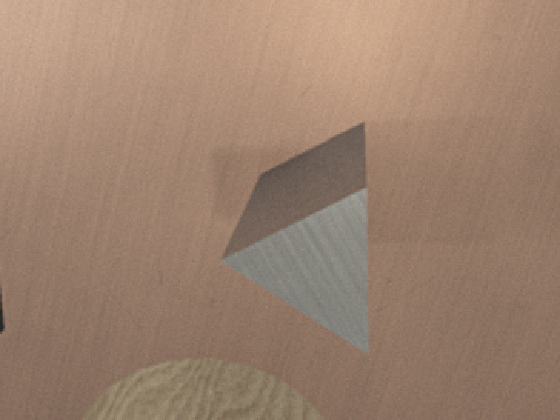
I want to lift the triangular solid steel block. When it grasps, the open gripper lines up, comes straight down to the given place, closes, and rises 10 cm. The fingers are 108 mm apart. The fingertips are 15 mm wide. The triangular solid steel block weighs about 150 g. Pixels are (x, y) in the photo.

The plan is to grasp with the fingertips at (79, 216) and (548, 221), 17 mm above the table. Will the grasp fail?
No.
